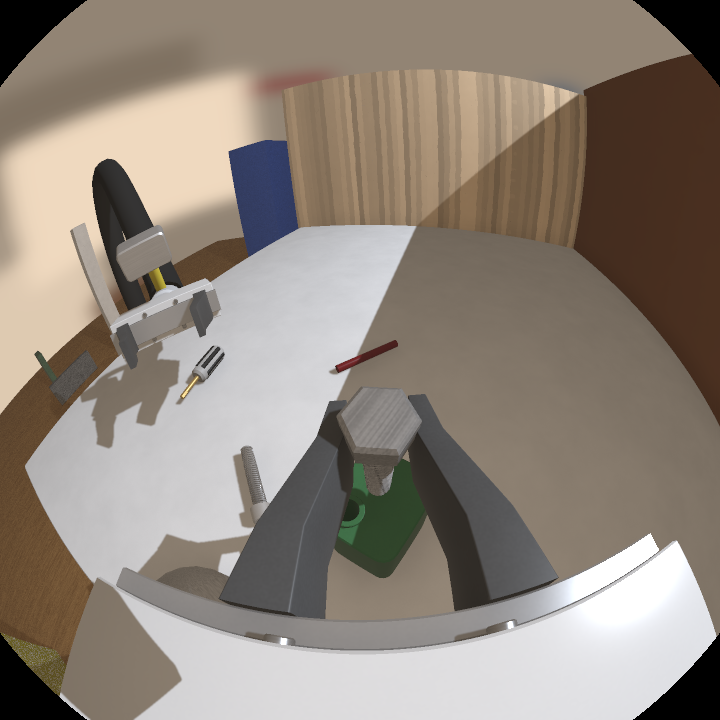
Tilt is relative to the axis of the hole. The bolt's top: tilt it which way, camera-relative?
Away from the camera.

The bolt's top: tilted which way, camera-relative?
Toward the camera.

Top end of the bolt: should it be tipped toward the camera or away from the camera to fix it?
away

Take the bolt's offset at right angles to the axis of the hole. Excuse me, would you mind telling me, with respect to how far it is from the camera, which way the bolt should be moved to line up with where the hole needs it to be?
Nearer the camera

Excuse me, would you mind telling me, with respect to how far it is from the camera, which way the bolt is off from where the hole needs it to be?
Too far from the camera

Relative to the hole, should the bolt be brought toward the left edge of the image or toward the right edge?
It should be brought toward the left edge.

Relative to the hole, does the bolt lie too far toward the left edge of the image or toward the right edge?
It lies too far toward the right edge.

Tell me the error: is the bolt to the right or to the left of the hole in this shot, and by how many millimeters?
To the right, 17.4 millimeters
